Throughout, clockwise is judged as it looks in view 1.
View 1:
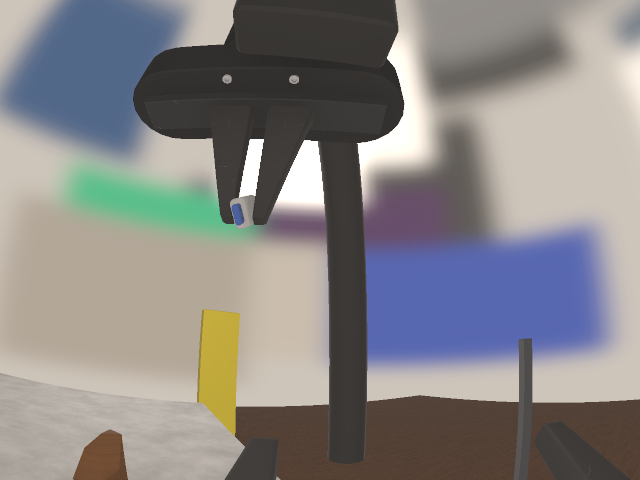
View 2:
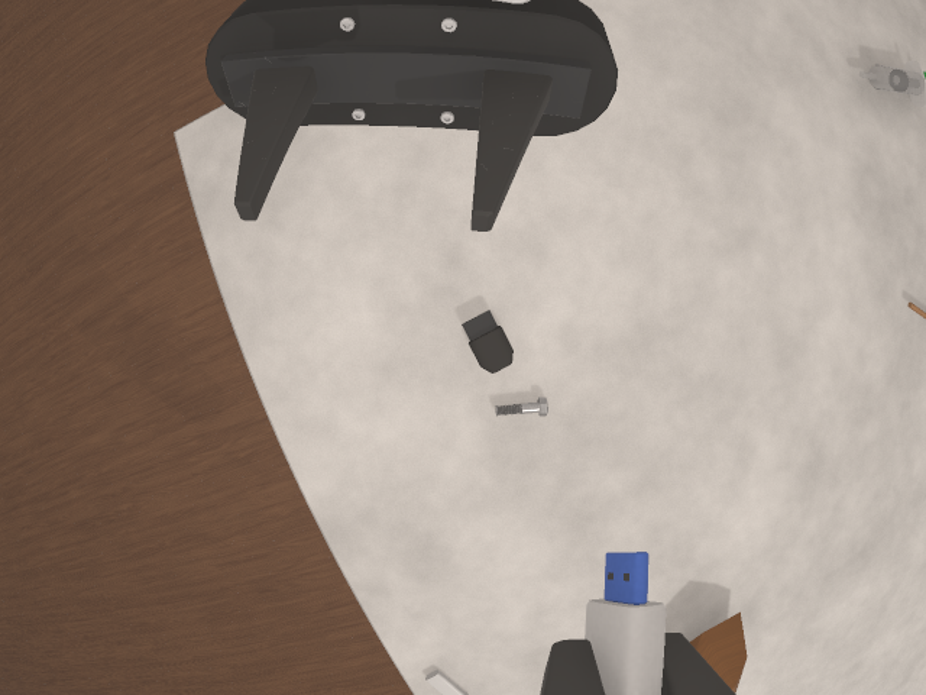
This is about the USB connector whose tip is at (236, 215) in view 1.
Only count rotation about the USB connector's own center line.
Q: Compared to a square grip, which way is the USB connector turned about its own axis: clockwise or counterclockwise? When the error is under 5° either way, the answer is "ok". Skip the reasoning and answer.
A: counterclockwise
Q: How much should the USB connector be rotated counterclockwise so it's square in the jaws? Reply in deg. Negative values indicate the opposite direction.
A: -16
